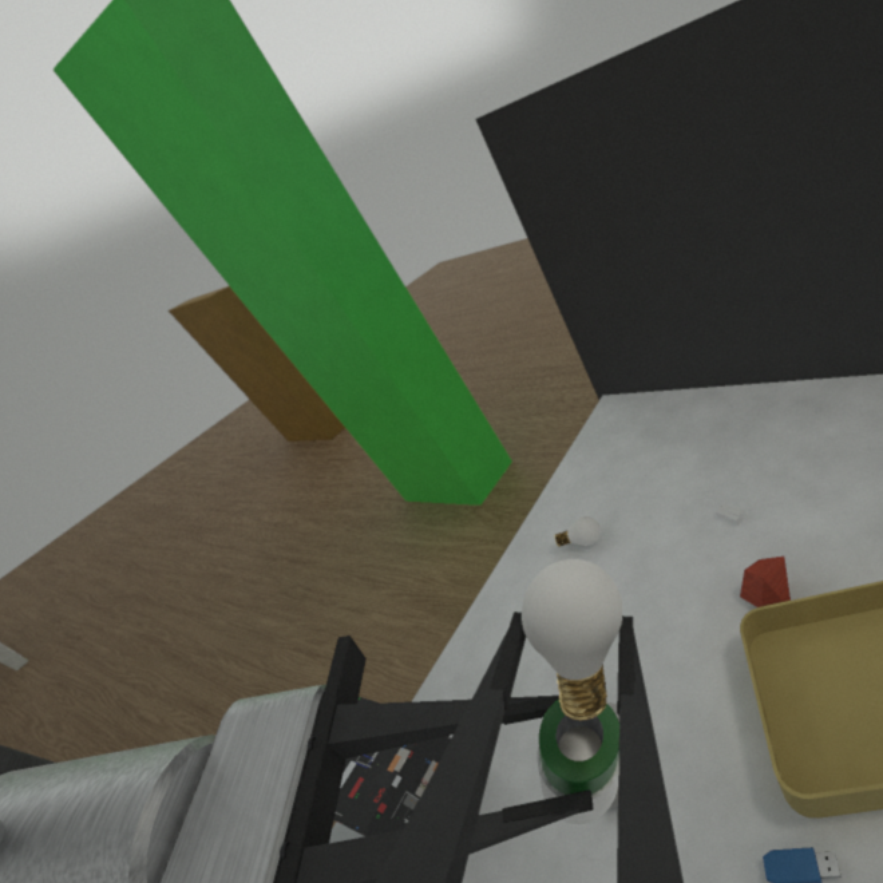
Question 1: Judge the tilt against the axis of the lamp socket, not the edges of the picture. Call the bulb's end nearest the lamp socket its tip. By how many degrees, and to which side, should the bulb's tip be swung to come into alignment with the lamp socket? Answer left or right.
6.4 degrees, left
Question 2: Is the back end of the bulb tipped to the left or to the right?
left
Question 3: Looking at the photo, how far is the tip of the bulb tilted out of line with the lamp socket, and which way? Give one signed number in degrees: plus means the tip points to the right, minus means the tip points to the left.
6.4°
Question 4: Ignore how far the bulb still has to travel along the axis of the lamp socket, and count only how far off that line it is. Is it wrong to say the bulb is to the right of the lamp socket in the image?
No
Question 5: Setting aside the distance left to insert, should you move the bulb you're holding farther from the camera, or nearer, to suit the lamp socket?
Nearer
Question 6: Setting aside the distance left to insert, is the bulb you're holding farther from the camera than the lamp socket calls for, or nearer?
Farther
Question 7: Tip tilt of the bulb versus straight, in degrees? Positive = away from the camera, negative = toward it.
-26.3°
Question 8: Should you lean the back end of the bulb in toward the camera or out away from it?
toward
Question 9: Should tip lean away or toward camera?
away
